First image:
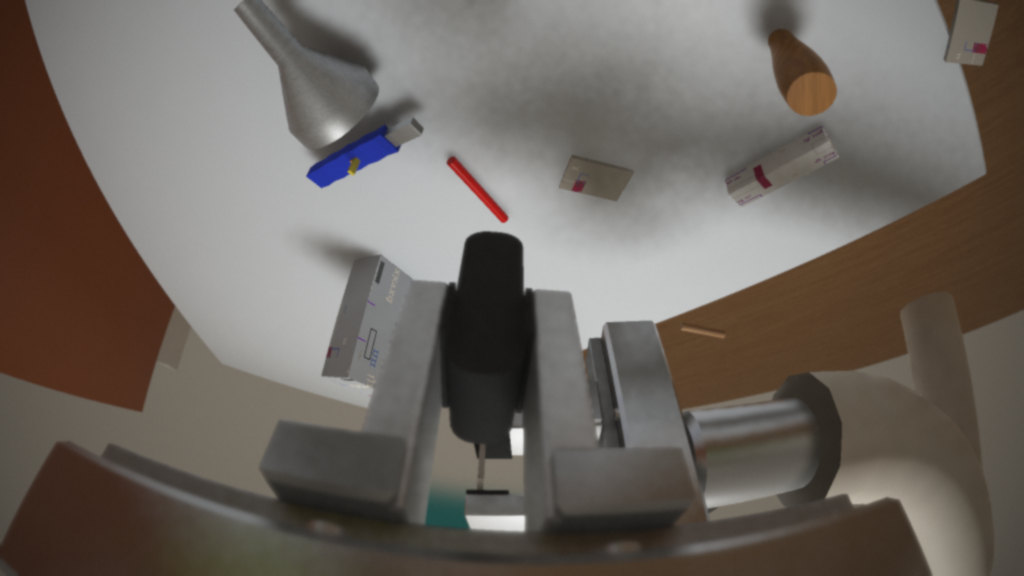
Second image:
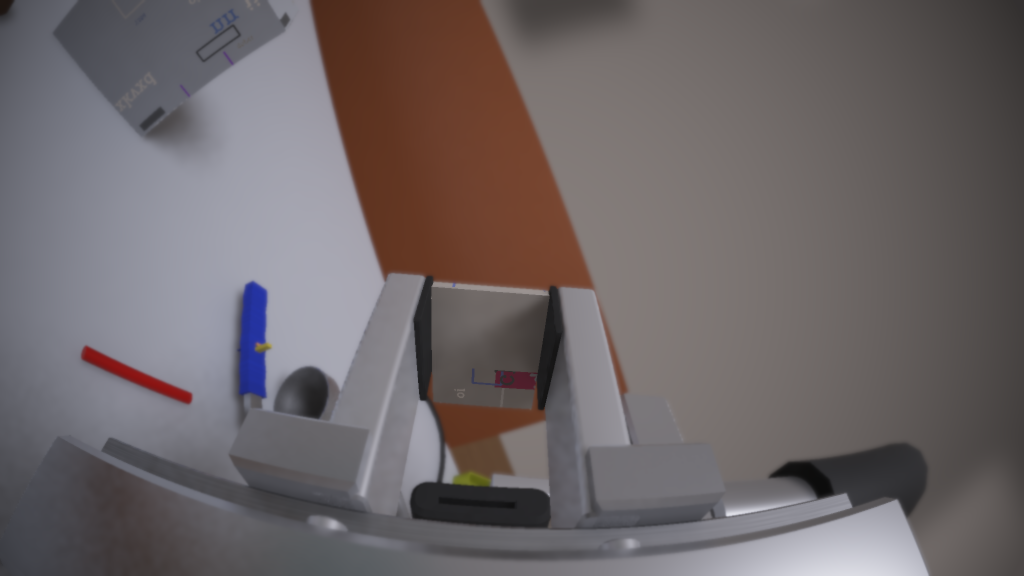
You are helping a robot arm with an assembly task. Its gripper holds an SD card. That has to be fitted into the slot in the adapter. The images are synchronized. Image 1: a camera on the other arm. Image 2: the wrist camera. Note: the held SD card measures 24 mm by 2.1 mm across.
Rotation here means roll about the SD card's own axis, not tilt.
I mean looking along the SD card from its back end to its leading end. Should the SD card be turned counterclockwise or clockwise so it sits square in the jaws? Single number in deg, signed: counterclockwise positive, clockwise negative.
0
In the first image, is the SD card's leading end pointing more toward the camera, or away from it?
toward
